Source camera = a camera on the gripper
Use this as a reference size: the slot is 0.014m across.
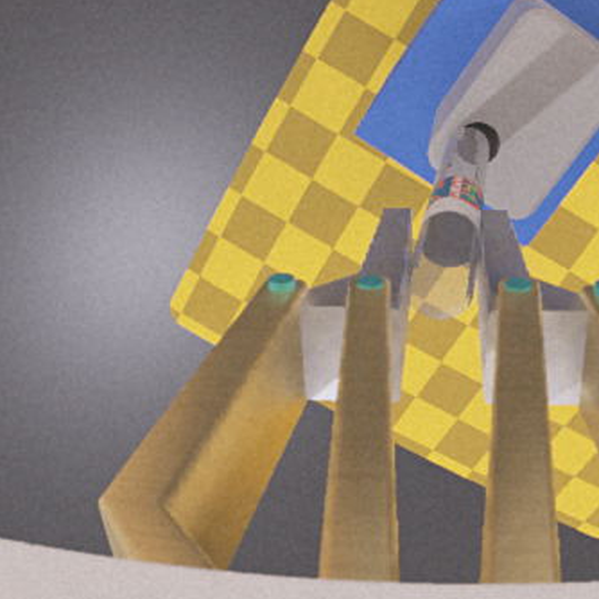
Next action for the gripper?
Tilt the gripped vial's back end 2 degrees to the right, pivoting on its tip. Move the gripped vial 3.2 mm to the right and 0.5 mm nearer to the camera. Then guide it straight in.
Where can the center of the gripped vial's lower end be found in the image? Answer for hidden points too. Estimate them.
(467, 147)
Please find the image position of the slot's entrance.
(477, 143)
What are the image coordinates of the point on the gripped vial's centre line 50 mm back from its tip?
(456, 202)
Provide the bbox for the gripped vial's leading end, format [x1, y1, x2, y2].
[447, 128, 487, 166]
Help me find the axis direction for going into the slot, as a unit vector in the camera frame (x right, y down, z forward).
[0.02, -0.33, 0.94]
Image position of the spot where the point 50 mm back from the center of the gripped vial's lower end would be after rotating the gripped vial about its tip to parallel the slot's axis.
(464, 202)
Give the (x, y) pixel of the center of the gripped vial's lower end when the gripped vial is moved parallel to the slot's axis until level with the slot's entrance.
(467, 145)
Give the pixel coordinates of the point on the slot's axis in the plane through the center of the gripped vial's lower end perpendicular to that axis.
(477, 146)
